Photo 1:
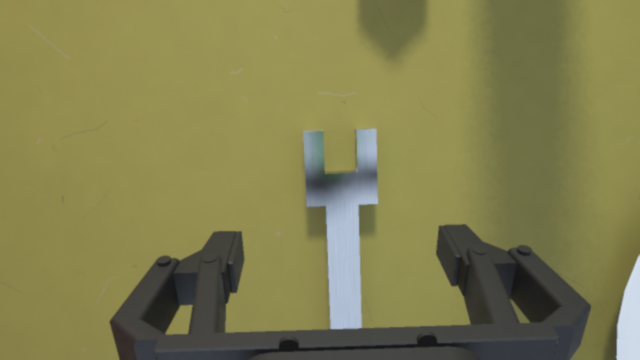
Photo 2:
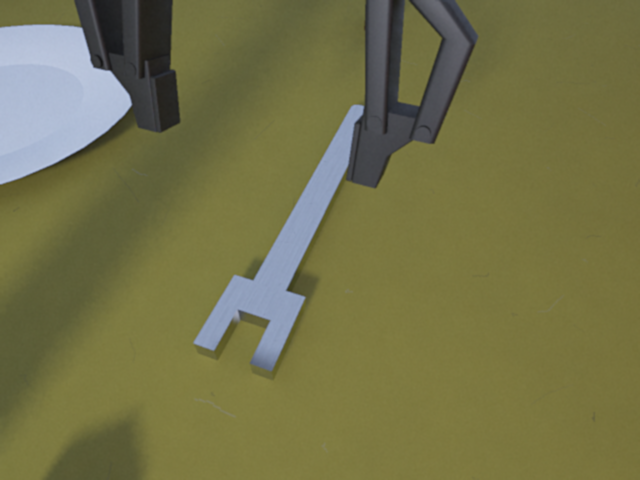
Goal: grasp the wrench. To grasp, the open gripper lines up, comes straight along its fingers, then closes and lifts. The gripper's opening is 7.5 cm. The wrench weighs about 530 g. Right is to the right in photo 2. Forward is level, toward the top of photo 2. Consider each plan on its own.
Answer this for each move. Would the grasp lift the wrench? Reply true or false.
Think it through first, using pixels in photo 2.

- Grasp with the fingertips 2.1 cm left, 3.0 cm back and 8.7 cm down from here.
Open fingertips: (159, 308) and (297, 358)
Their height above the table: 3.1 cm
Way in: clear.
Between the pads: nothing. They close 1.8 cm short of it.
Answer: false

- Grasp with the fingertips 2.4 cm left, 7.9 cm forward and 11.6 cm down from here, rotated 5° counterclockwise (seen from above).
Open fingertips: (200, 202) and (300, 223)
Their height above the table: 0.1 cm
Way in: a finger hits the wrench at (308, 204).
Answer: false
